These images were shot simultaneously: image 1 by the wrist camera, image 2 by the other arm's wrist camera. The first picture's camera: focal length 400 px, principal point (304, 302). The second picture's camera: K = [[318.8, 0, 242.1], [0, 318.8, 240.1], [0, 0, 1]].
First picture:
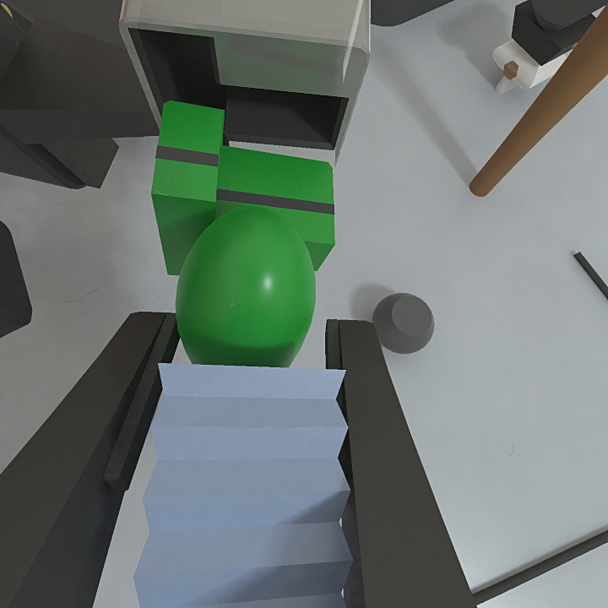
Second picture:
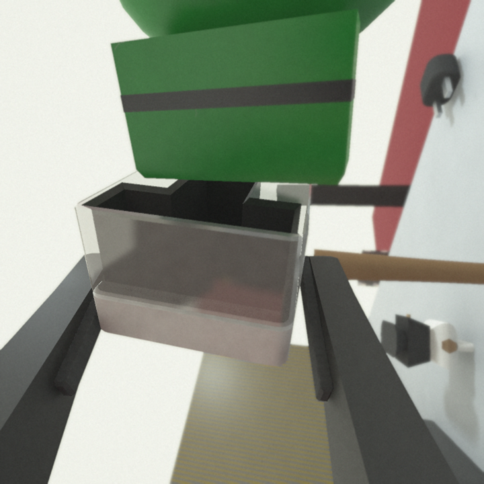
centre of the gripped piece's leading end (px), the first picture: (250, 169)
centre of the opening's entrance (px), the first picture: (251, 118)
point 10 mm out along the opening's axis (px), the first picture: (247, 171)
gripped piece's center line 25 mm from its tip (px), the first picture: (244, 295)
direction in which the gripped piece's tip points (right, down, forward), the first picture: [0.00, -0.95, 0.33]
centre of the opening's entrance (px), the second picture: (215, 184)
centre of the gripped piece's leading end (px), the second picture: (261, 159)
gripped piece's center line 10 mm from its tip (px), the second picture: (258, 93)
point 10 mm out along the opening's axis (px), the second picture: (215, 125)
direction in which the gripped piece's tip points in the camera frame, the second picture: [0.06, 0.90, 0.43]
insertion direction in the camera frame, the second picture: [-0.05, 0.88, 0.47]
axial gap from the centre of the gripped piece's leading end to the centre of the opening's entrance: 5 mm
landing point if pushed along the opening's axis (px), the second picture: (258, 189)
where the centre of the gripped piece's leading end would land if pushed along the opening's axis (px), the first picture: (252, 145)
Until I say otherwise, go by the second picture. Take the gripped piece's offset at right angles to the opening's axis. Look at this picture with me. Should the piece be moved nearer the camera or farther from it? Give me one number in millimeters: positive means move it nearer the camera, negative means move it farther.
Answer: -2 mm
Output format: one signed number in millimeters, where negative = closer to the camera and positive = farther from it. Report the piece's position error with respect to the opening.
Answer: -2
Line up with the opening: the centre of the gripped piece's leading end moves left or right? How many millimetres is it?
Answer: 8 mm left
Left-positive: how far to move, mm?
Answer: 8 mm
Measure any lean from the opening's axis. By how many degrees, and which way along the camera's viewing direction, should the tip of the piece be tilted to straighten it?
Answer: 3.1° away from the camera
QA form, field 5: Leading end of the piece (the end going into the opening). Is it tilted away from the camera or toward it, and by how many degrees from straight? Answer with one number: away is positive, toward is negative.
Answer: -3.1°
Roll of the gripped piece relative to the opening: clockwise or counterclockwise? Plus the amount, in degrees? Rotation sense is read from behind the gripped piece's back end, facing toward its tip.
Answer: 7.9 degrees clockwise
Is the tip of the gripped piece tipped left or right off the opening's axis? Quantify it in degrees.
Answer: 6.1 degrees right
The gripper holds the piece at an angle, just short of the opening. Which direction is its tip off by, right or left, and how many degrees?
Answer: Right, 6.1 degrees
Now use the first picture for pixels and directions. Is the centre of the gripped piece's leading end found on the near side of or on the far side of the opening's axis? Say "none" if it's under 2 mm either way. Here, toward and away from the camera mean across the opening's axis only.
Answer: far side
